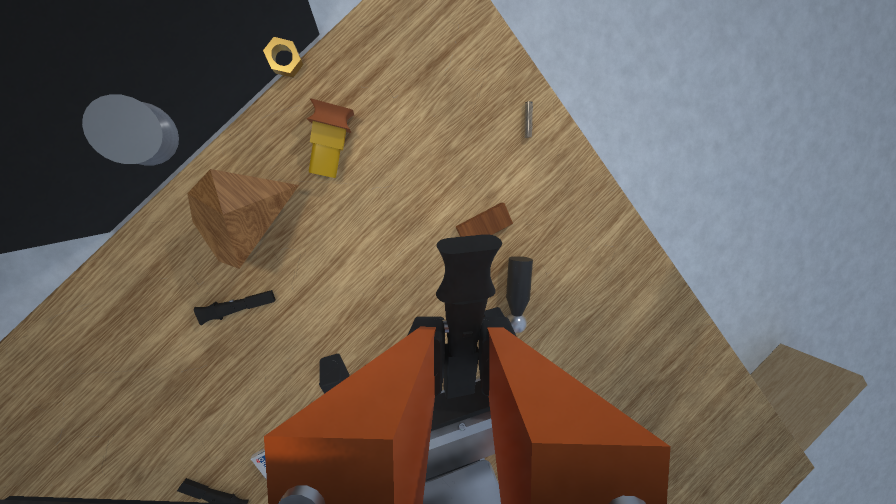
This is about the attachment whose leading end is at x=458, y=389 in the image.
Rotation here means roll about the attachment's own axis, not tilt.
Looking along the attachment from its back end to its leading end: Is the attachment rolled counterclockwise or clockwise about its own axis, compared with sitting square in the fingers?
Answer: counterclockwise

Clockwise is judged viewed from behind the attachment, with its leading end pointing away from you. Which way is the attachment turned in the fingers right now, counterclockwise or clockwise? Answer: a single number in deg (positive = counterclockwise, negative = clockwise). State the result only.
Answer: 15
